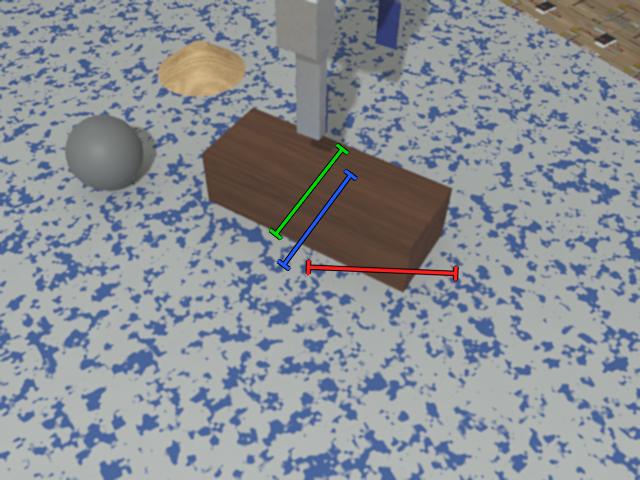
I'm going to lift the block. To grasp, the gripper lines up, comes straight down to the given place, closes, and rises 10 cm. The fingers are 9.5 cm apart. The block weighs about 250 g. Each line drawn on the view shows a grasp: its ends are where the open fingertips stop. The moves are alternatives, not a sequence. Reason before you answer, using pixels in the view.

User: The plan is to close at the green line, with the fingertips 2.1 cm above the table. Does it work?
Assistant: Open fingertips: (275, 234) and (342, 149)
Way in: clear.
The fingers overlap it by 2.4 cm from their tips.
Width at the pads: 5.9 cm
Once gripped, the pads press on it head-on.
Weight: about 250 g
Center of mass: (323, 194), 1.1 cm horizontally from the middle of where it's gripped
The pads can hold that.
Answer: Yes.

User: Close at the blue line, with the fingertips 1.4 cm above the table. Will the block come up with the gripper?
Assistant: Open fingertips: (283, 265) and (350, 174)
Way in: clear.
The fingers overlap it by 3.0 cm from their tips.
Width at the pads: 5.9 cm
Once gripped, the pads press on it head-on.
Weight: about 250 g
Center of mass: (323, 194), 0.4 cm horizontally from the middle of where it's gripped
The pads can hold that.
Answer: Yes
